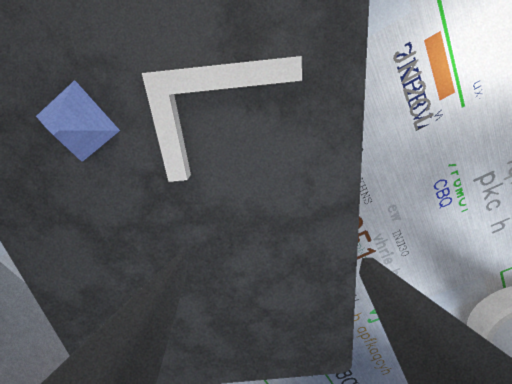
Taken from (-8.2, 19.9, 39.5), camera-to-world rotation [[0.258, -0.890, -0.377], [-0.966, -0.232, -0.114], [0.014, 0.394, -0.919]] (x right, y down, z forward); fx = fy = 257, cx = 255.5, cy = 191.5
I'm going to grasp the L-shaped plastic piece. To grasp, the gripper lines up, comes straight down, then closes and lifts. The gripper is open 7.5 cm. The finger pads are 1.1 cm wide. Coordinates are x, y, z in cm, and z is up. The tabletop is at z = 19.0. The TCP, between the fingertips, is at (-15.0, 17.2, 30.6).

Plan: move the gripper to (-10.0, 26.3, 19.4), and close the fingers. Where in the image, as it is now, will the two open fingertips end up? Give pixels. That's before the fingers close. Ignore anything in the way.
(107, 83) and (213, 84)

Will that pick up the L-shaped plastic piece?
No.
